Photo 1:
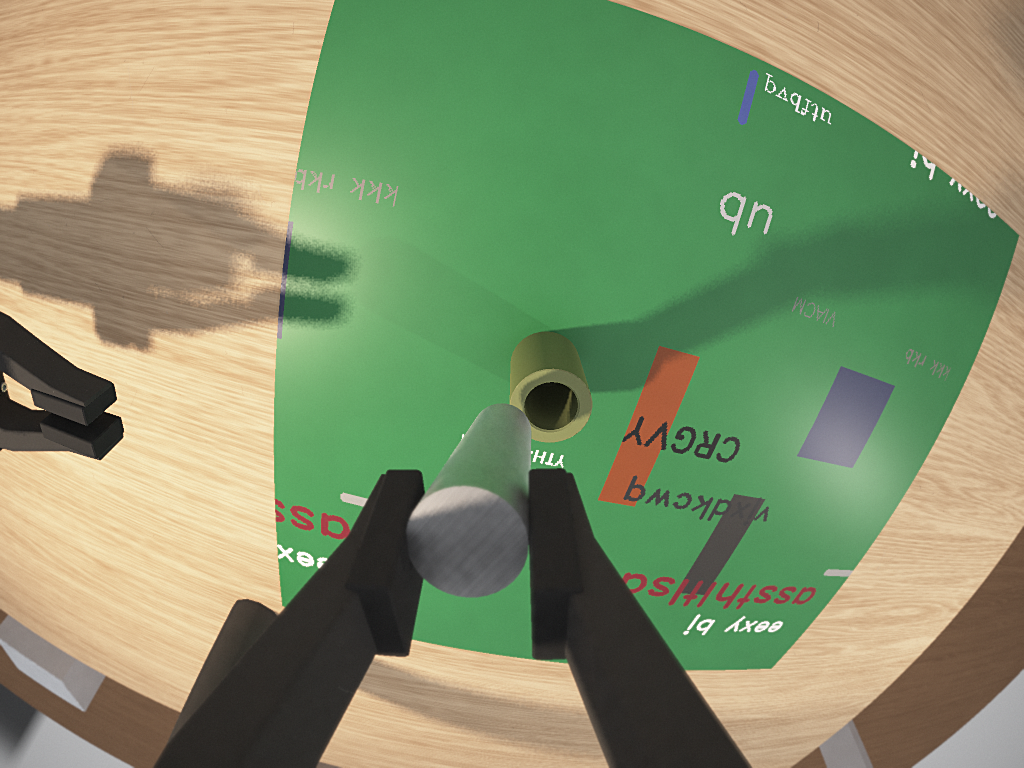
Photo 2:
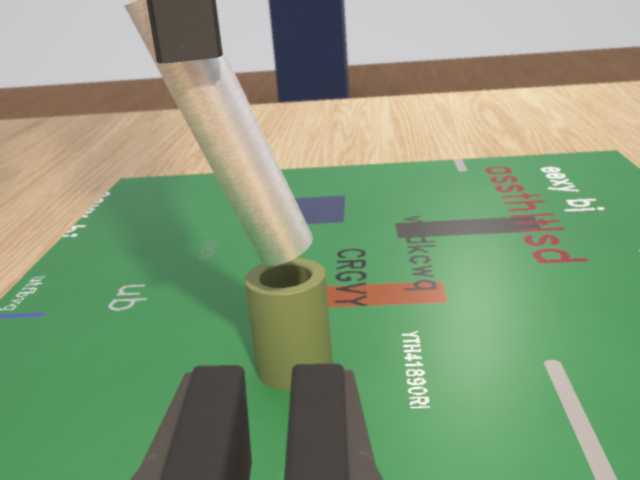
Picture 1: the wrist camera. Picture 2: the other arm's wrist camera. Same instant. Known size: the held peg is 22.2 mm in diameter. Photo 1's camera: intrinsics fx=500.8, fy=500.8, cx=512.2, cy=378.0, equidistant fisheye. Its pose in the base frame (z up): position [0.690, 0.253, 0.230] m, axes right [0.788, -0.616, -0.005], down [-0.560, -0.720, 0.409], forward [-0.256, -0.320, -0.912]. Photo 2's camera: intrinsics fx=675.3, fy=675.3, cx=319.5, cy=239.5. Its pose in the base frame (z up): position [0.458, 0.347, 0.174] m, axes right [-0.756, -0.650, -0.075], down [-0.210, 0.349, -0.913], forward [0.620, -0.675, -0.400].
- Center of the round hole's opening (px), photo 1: [551, 407]
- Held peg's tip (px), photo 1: [501, 432]
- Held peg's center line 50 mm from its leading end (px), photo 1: [490, 467]
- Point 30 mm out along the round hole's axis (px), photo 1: [556, 445]
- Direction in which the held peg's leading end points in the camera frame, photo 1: [0.04, -0.09, 1.00]
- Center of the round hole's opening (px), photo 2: [285, 274]
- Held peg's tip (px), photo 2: [286, 247]
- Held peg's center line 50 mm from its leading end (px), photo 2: [228, 134]
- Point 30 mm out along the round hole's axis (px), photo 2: [277, 208]
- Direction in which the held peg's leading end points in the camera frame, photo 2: [0.38, 0.80, 0.46]
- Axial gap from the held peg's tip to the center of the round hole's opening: 21.2 mm
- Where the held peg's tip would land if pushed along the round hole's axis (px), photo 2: [291, 296]
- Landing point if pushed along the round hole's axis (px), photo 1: [503, 406]
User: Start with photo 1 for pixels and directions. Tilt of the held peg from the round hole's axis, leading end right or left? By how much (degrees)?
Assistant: Right, 1°
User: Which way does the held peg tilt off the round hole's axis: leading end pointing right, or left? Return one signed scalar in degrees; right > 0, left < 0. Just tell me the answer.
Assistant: 1
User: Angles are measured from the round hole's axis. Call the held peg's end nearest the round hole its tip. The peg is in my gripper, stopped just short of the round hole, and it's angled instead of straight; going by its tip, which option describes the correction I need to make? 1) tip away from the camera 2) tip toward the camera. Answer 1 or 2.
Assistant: 2
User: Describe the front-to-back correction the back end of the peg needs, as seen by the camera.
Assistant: Leaning away from the camera
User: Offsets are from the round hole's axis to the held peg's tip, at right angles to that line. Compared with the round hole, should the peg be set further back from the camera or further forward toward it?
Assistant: Further back
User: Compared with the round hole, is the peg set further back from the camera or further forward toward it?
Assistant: Further forward
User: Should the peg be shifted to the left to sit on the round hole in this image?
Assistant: No
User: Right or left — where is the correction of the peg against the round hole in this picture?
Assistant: Right
